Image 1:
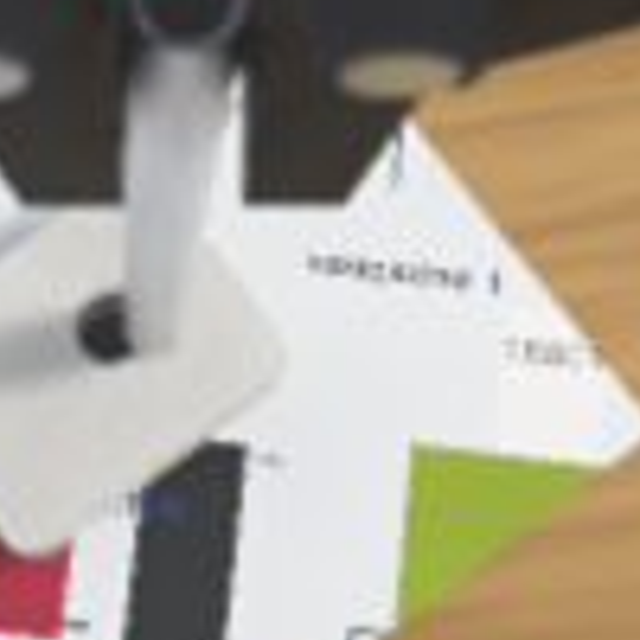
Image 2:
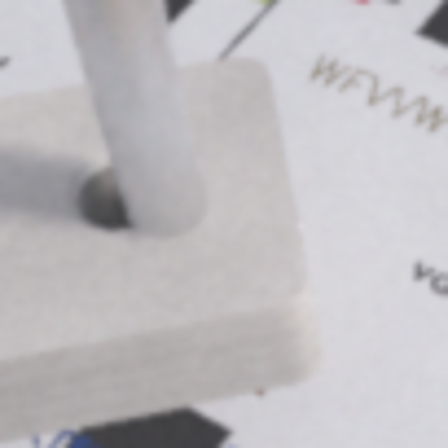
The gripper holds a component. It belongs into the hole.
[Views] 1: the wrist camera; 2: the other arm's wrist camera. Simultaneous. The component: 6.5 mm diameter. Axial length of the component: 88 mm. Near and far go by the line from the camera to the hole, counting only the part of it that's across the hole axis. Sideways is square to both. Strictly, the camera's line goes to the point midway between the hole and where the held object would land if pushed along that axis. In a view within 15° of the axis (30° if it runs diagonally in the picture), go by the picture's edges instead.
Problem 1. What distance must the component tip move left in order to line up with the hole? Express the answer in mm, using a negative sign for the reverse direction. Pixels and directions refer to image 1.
5
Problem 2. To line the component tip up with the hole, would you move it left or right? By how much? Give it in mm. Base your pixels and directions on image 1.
5 mm left
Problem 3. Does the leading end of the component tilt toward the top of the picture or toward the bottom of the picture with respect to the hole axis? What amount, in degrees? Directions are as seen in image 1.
0°
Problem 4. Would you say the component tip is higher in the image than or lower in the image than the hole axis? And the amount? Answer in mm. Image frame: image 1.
0 mm
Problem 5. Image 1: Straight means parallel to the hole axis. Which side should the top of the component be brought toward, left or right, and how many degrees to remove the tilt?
Left, 2°
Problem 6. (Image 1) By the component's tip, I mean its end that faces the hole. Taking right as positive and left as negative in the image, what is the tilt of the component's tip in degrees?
-2°
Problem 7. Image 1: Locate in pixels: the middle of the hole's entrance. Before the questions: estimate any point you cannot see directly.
(109, 326)
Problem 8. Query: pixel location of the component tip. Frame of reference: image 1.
(154, 326)
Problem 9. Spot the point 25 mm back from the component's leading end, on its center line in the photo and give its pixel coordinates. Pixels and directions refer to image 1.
(160, 272)
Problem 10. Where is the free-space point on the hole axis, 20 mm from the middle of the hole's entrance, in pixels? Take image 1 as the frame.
(99, 284)
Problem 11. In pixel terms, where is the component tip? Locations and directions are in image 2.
(167, 205)
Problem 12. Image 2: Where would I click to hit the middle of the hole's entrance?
(118, 189)
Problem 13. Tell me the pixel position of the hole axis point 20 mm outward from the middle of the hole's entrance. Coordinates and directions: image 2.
(55, 11)
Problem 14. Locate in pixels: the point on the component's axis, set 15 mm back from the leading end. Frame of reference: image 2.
(133, 79)
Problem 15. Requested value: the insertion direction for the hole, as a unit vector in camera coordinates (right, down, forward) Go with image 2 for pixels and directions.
[0.03, 0.58, 0.81]
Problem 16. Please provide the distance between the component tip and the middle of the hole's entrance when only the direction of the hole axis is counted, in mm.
0
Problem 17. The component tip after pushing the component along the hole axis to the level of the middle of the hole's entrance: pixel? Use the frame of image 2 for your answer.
(168, 207)
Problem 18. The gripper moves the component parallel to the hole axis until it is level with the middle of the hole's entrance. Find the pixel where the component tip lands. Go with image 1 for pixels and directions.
(154, 326)
